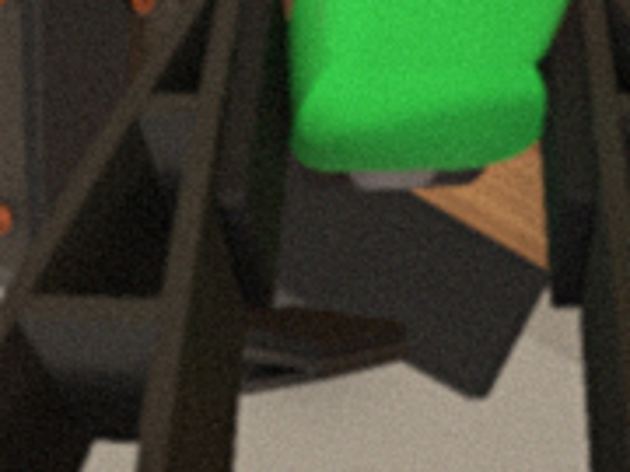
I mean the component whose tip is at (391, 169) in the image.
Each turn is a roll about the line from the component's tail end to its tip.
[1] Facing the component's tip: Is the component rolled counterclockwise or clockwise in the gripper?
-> Clockwise
